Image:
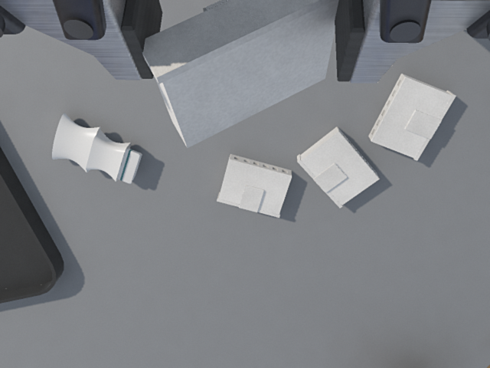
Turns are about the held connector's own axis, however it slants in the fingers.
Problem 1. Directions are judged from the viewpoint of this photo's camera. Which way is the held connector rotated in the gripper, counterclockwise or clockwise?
Counterclockwise
